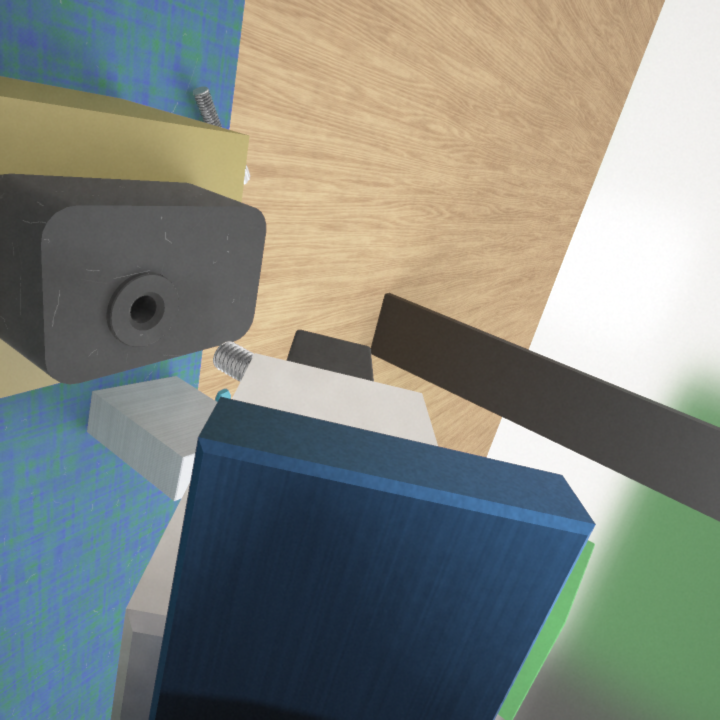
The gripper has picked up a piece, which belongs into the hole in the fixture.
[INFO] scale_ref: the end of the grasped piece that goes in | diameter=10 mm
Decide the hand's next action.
It's lined up and straight, so guide it straight in.
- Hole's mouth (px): (147, 311)
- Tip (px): (224, 354)
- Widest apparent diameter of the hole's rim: 30 px
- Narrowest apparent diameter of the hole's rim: 24 px
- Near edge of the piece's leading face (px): (215, 349)
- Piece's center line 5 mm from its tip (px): (235, 361)
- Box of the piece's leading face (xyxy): [212, 340, 235, 368]
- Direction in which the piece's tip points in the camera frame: [-0.81, -0.40, 0.44]
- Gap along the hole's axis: 0.0391 m
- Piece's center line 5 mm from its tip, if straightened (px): (235, 361)
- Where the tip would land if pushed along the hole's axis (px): (147, 311)
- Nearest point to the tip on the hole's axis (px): (224, 355)
